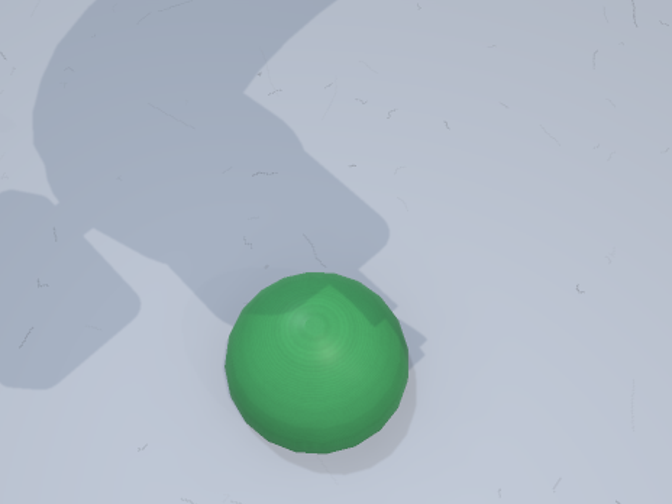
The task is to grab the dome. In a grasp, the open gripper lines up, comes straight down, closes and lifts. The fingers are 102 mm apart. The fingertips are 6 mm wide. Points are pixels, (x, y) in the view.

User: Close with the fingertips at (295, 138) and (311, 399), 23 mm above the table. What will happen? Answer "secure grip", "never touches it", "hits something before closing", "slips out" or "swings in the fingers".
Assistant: hits something before closing
